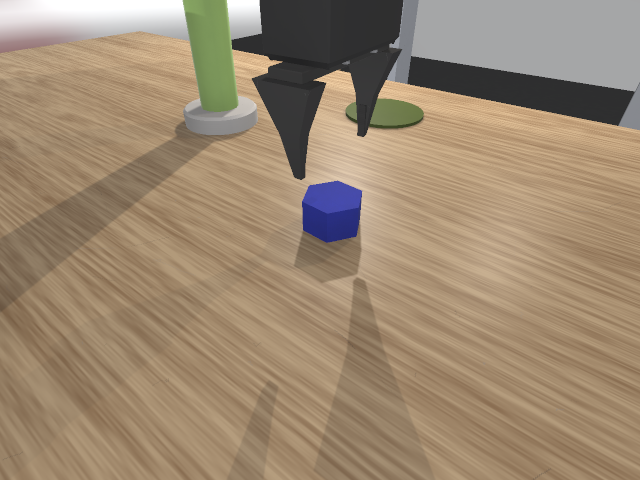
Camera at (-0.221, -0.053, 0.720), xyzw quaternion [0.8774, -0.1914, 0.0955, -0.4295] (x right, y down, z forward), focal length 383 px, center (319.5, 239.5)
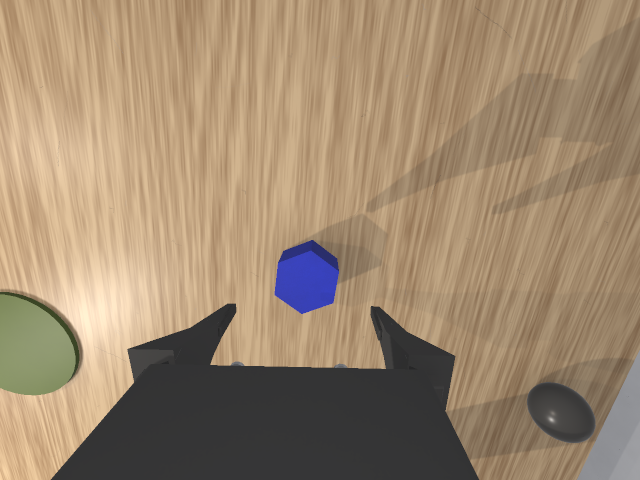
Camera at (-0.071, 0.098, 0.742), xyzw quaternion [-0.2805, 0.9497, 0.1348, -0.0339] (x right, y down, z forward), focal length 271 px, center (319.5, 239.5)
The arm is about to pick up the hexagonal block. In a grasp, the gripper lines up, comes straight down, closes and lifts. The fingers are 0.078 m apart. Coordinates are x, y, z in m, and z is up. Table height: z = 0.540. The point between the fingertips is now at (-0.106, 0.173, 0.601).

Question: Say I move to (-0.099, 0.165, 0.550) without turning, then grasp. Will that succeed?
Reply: Yes

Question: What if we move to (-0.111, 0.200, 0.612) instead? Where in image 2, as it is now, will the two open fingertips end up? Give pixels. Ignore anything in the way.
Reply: (215, 357) and (352, 360)

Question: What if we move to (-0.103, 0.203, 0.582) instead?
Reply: (220, 324) and (335, 326)

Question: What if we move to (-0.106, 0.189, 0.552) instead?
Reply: (245, 291) and (346, 293)

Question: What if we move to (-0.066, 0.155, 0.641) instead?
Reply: (141, 277) and (332, 281)
